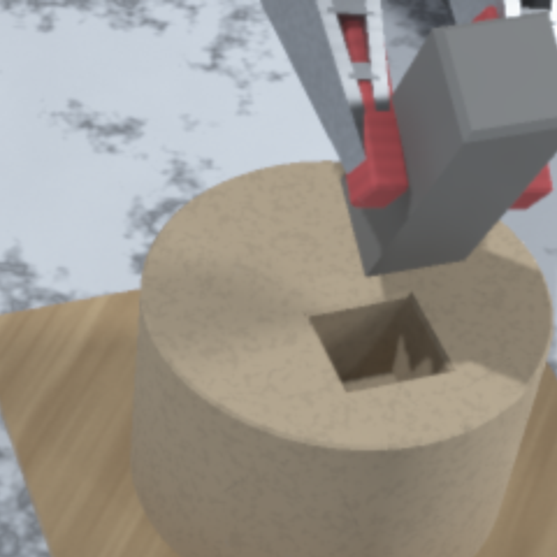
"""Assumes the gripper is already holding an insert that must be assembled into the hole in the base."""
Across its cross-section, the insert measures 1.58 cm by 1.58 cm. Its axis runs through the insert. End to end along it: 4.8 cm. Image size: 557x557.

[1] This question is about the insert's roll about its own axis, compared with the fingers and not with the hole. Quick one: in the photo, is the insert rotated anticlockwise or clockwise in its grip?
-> It's rotated anticlockwise in its grip.

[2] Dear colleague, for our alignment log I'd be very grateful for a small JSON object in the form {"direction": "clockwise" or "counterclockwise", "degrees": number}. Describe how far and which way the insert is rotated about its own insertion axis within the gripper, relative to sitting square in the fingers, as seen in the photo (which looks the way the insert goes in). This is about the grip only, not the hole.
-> {"direction": "counterclockwise", "degrees": 4}
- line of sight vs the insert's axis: 28°

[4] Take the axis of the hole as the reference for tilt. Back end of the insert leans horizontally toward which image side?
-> Right

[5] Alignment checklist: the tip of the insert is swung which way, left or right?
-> left

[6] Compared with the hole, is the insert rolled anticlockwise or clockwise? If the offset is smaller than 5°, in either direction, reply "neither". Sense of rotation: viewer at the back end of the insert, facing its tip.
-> neither

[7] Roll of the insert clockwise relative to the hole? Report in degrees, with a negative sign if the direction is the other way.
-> 2

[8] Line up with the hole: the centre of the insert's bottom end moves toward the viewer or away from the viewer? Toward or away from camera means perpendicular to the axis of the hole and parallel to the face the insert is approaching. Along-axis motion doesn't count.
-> toward

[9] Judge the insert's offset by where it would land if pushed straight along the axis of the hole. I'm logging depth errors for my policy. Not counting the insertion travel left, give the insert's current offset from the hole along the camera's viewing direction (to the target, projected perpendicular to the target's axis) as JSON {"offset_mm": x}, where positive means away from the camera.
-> {"offset_mm": 11.8}
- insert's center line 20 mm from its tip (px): x=441, y=167
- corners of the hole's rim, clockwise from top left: x=308, y=313, x=408, y=294, x=450, y=368, x=347, y=389
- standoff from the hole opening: 0.0135 m
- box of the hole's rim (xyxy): [308, 294, 450, 389]
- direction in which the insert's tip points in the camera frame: [-0.11, 0.20, 0.97]
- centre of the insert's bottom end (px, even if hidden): x=400, y=223
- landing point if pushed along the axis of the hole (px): x=386, y=288
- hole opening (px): x=378, y=340

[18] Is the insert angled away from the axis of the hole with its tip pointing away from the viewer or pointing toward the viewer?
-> away
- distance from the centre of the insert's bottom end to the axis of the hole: 0.0118 m
